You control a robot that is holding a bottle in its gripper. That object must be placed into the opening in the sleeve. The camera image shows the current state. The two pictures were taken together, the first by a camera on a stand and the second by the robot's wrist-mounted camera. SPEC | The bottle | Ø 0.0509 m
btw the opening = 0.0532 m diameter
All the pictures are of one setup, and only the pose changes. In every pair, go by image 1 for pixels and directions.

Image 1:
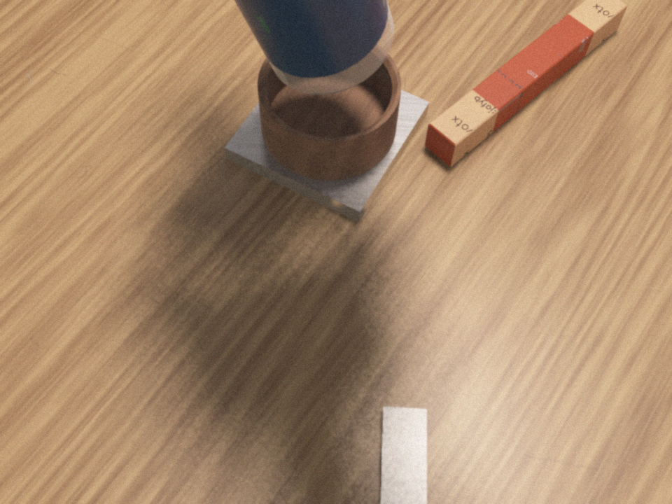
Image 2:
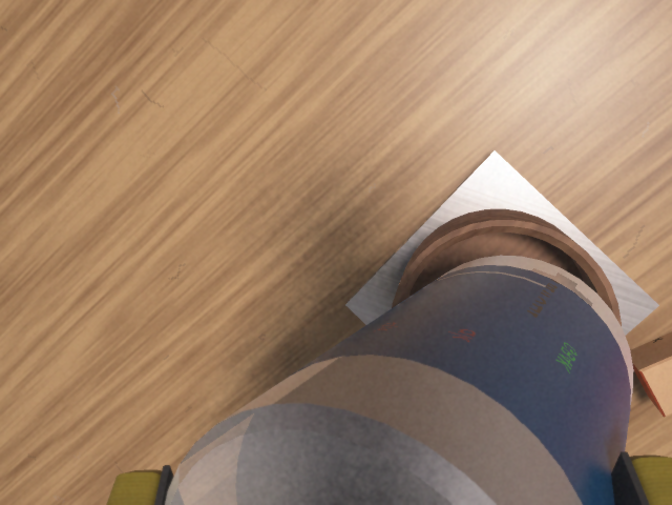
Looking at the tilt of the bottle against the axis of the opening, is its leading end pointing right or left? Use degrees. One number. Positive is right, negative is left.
+16
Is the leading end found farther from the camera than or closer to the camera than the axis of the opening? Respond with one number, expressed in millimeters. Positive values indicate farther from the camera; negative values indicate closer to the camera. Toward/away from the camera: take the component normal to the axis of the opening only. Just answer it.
+0.2
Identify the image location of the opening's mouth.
[329, 83]
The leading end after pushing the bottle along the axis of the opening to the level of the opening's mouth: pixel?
[331, 82]

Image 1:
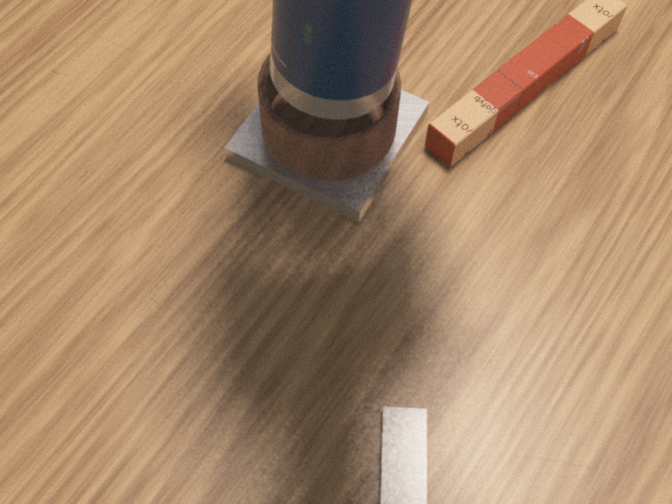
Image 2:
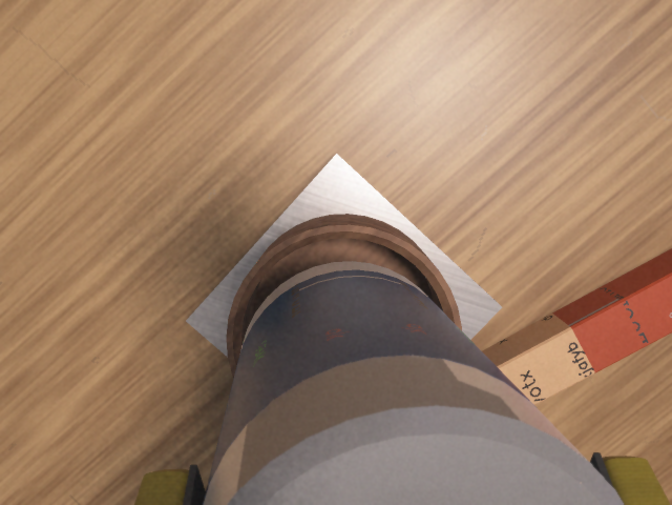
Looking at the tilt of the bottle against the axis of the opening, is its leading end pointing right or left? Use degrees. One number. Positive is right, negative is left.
-4
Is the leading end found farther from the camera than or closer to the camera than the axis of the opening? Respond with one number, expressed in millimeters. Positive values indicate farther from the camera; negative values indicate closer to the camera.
-2.3
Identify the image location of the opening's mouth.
[329, 83]
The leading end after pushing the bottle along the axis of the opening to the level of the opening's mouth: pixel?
[331, 87]

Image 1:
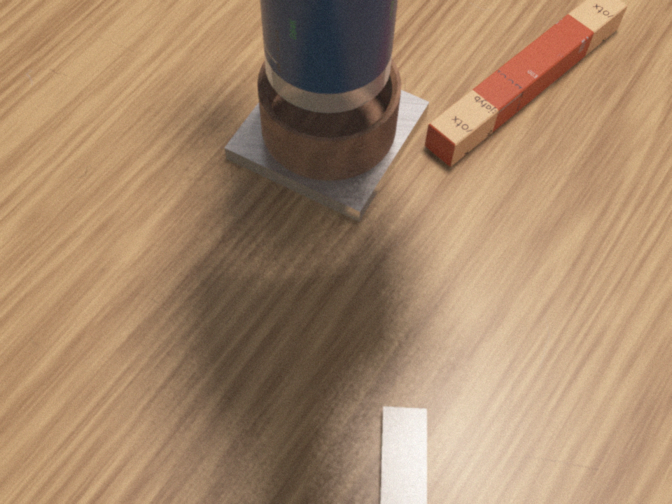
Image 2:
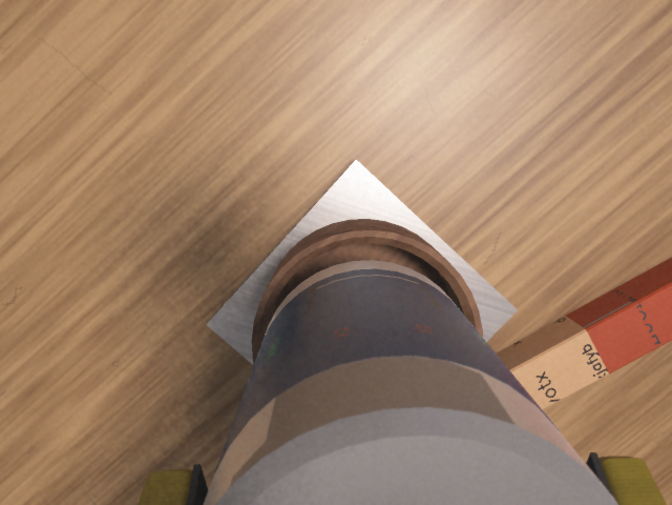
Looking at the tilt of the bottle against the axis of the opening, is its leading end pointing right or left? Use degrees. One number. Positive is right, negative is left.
0
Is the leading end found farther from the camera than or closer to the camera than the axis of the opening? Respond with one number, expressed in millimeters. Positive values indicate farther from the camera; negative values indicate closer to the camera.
-0.8
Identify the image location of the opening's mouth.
[329, 83]
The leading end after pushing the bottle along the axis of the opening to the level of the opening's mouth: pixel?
[327, 84]

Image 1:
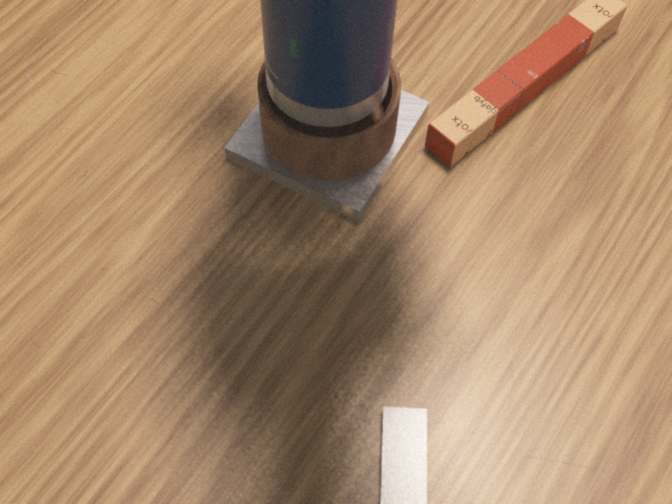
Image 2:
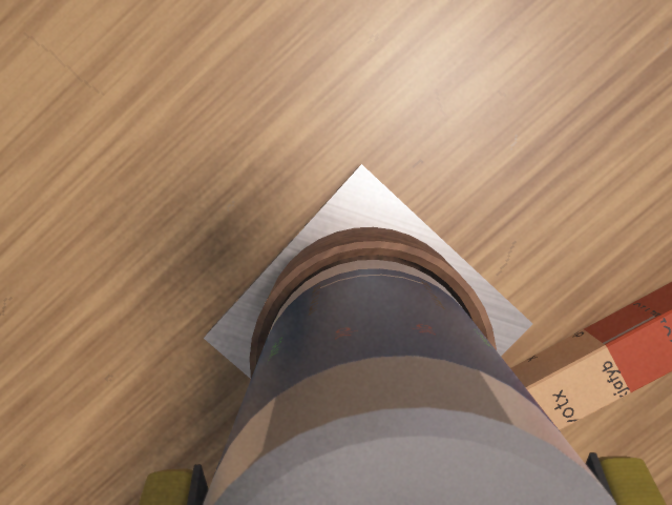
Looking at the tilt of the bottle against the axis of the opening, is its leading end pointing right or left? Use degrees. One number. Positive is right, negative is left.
0
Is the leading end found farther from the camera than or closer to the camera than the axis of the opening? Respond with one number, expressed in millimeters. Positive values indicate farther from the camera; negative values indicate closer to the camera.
+0.6
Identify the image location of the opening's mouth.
[329, 83]
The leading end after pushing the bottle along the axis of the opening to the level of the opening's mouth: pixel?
[327, 82]

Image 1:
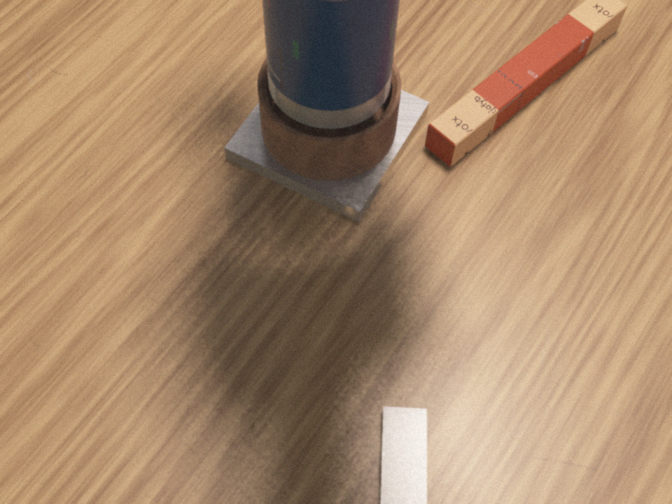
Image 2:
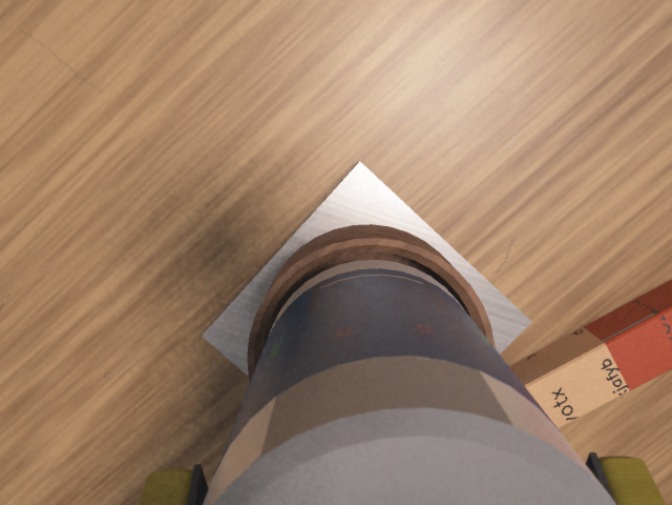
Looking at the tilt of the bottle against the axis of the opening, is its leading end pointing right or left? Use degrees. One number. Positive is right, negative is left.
0
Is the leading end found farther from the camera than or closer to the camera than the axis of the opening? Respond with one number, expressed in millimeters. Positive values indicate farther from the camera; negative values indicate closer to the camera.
0.0
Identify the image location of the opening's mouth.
[329, 83]
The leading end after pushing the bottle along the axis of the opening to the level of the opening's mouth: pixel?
[329, 83]

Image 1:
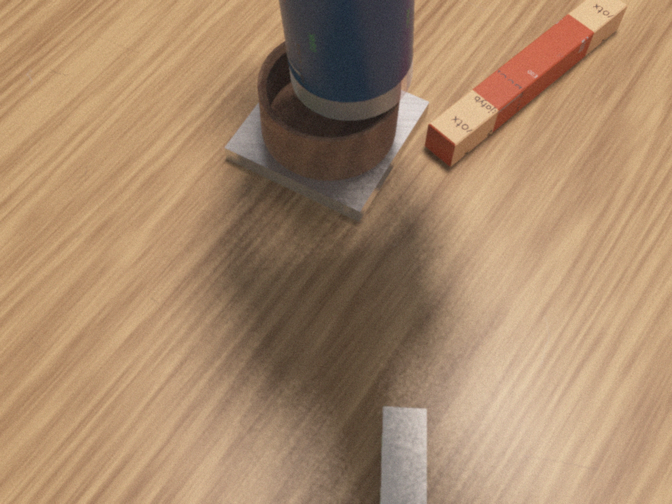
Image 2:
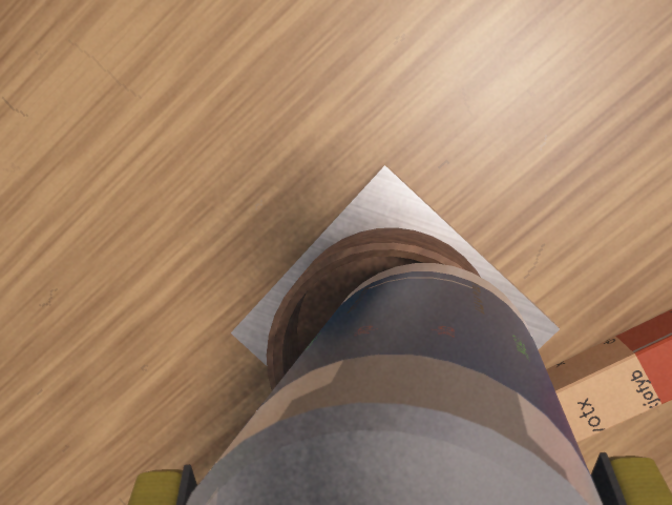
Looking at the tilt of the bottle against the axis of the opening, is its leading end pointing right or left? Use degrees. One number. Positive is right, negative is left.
+4
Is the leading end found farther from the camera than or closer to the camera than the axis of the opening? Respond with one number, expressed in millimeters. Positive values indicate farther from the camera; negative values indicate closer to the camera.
+3.3
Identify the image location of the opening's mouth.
[329, 83]
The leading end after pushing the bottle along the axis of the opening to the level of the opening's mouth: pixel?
[351, 78]
